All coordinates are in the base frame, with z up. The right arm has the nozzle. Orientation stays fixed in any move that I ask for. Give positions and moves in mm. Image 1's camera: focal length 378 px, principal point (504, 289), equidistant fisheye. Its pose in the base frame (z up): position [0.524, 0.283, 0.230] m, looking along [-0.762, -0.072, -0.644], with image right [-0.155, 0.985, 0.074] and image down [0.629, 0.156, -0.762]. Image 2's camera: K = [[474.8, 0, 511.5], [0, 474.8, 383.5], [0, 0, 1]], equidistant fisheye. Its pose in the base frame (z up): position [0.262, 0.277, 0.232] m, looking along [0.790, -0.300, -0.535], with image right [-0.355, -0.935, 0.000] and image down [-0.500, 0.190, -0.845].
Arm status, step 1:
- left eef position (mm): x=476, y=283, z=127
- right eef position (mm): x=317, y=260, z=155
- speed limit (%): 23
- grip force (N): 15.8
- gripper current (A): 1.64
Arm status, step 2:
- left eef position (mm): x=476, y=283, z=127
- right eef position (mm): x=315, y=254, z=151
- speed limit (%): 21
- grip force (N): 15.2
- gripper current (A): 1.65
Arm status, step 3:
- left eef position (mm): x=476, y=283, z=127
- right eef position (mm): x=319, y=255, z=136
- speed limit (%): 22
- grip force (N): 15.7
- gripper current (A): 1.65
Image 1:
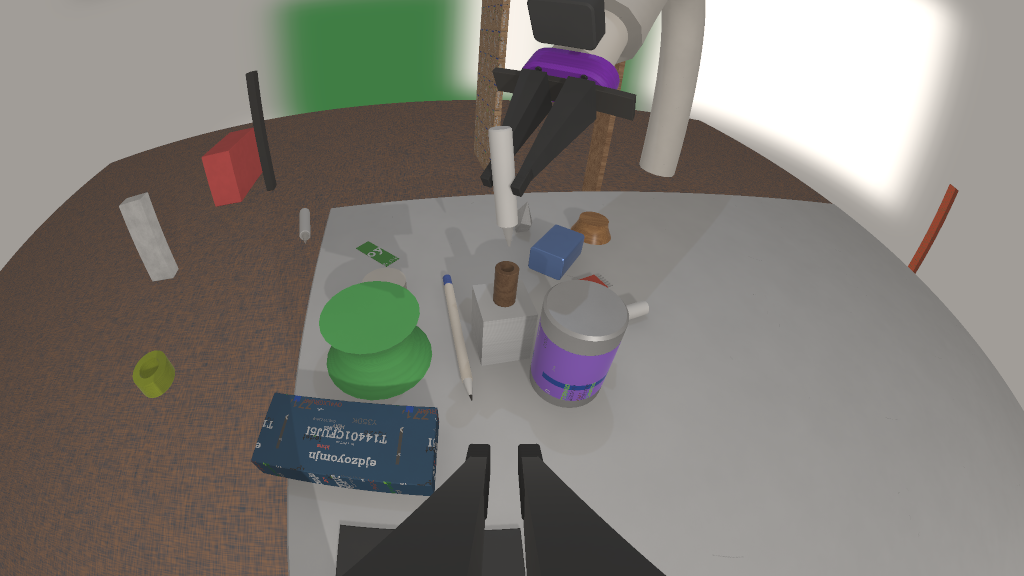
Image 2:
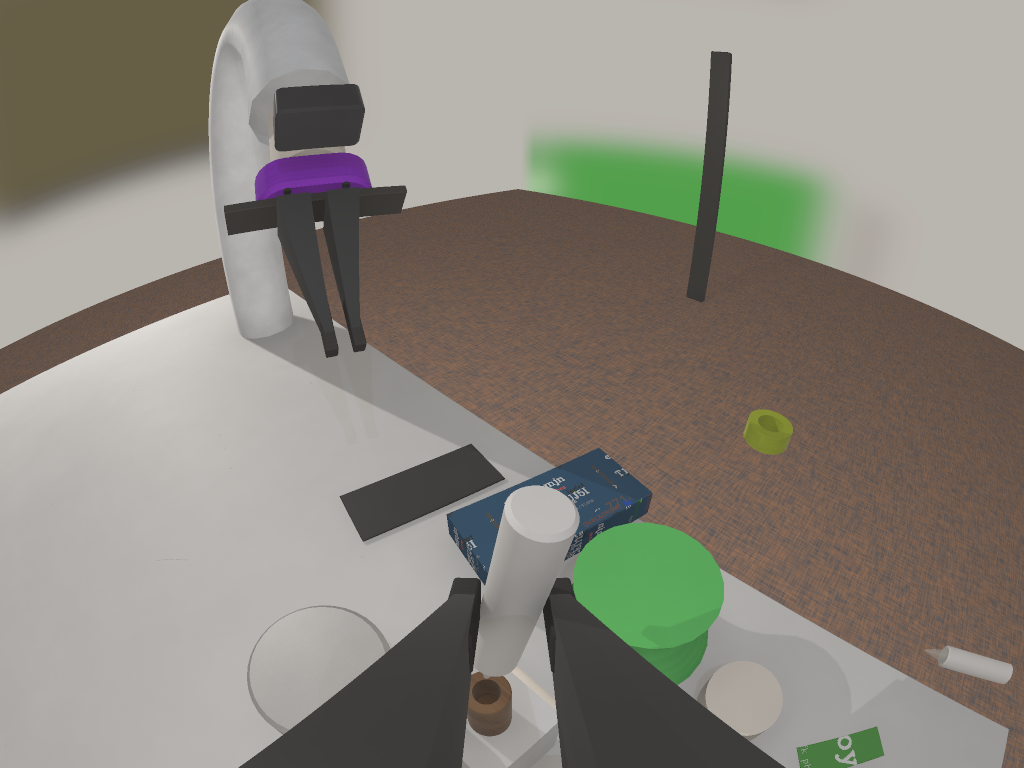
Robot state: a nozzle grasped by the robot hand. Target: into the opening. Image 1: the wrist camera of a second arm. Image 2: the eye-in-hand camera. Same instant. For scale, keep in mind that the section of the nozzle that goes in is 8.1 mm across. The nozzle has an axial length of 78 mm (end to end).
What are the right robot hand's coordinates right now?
x=319, y=255, z=136
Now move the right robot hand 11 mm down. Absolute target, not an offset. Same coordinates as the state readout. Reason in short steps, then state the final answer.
Now at x=319, y=255, z=136
Move by x=0, y=0, z=-11
x: 319 + 0 = 319
y: 255 + 0 = 255
z: 136 - 11 = 125
=> x=319, y=255, z=125
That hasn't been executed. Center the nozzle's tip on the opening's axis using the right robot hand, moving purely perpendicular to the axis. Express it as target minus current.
x=1, y=0, z=0
